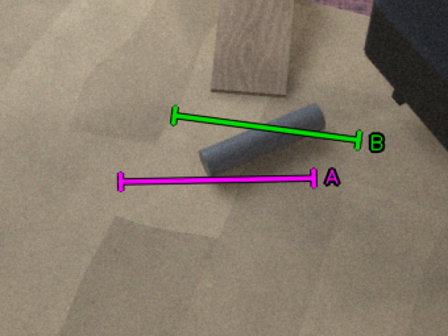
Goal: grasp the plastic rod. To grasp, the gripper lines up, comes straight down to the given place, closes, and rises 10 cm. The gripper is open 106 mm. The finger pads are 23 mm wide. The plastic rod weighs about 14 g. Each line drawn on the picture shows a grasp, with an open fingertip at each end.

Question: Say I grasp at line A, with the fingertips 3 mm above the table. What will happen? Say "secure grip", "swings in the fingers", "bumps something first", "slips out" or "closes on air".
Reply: slips out
